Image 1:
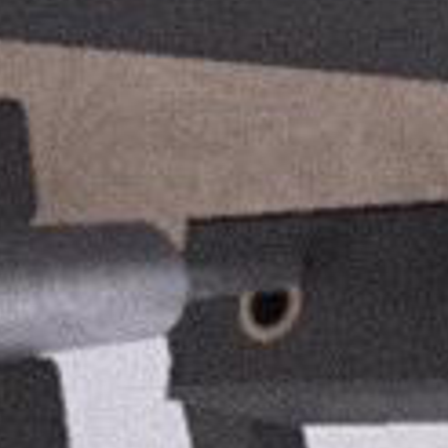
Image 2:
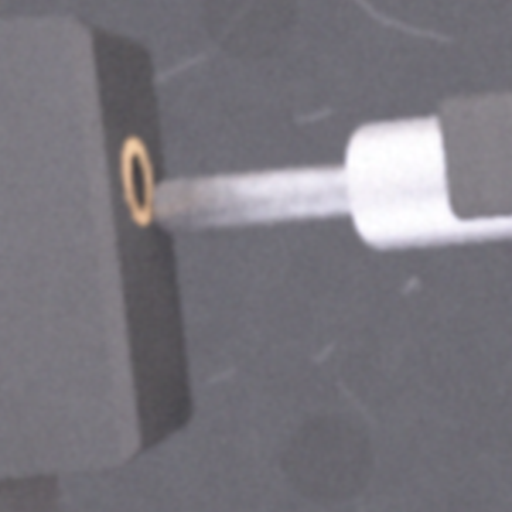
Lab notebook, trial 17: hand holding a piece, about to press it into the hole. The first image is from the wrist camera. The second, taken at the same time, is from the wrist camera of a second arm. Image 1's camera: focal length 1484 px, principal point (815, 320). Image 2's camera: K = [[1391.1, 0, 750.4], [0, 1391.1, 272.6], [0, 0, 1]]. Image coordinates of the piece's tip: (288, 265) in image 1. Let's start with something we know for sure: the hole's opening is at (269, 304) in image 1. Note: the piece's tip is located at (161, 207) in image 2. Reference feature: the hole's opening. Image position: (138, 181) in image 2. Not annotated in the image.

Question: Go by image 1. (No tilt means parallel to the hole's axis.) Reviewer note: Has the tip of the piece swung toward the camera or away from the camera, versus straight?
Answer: The tip has swung 5° away from the camera.
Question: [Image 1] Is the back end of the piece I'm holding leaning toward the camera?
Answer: Yes.
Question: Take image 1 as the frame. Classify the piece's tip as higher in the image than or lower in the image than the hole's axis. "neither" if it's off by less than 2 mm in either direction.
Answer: higher
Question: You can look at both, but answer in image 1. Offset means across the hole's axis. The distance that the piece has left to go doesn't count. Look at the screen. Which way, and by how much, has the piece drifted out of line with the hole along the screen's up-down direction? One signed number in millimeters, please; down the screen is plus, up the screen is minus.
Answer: -4 mm
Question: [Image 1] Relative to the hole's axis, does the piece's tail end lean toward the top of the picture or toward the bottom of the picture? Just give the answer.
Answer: down
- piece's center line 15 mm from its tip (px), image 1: (165, 277)
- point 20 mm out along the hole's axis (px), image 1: (98, 250)
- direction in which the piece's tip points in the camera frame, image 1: [0.32, -0.10, 0.94]
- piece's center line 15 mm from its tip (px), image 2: (339, 190)
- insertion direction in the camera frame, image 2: [-0.98, 0.10, -0.14]
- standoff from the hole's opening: 1 mm
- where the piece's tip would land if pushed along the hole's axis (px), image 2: (153, 208)
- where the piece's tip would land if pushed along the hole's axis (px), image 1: (292, 267)
